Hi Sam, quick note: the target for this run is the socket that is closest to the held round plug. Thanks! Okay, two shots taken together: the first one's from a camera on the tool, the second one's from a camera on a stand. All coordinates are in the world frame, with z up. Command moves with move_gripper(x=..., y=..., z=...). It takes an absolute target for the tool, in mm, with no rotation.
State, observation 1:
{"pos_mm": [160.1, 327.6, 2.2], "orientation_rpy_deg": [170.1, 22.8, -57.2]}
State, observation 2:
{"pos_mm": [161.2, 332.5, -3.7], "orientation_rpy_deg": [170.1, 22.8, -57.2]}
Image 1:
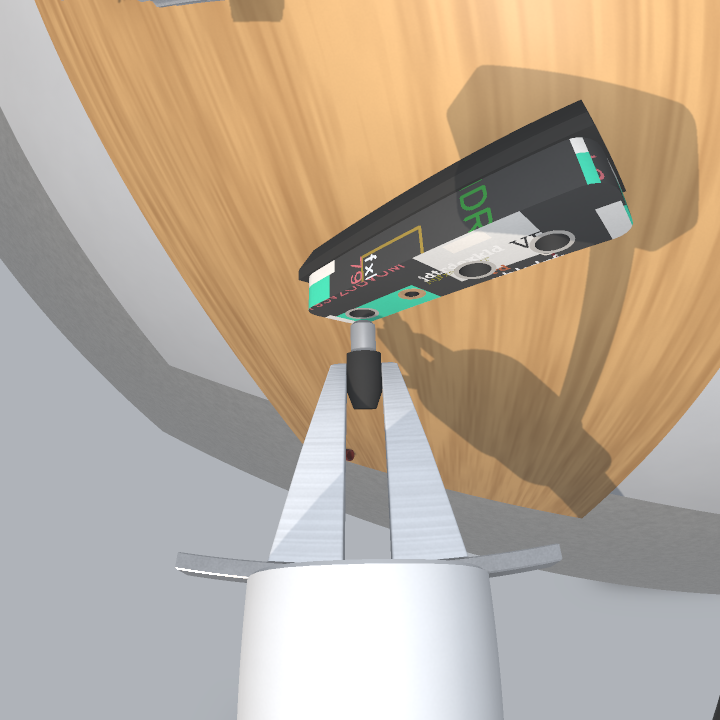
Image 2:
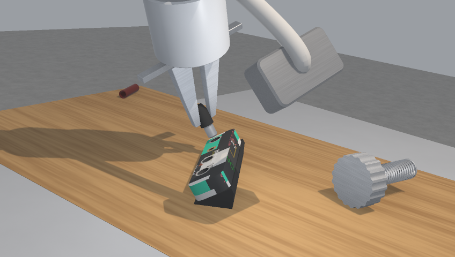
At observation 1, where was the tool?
[160.1, 327.6, 2.2]
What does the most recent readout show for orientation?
[170.1, 22.8, -57.2]
